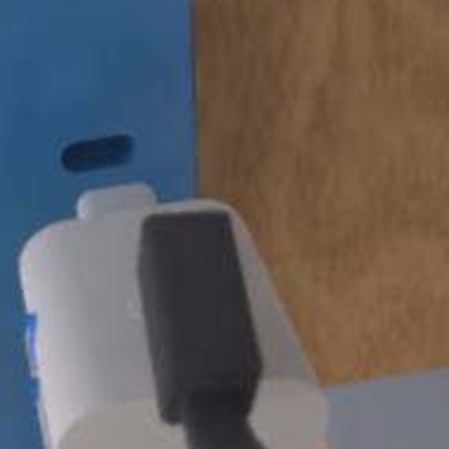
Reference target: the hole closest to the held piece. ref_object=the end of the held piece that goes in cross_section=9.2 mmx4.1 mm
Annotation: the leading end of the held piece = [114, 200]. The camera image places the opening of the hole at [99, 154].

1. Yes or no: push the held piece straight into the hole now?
Yes. It's lined up and straight, so push it straight in.
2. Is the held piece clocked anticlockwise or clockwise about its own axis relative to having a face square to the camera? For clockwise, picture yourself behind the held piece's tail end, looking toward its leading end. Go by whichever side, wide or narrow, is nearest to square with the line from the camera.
clockwise
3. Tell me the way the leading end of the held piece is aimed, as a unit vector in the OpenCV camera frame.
[-0.09, -0.61, 0.79]
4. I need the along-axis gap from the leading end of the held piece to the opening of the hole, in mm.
10 mm
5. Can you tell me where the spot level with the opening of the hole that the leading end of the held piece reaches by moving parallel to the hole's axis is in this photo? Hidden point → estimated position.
[99, 154]
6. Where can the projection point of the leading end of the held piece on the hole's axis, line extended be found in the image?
[114, 200]
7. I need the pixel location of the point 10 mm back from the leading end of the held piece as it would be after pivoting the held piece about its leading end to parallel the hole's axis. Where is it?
[131, 250]
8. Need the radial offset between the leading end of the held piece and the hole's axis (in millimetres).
0 mm
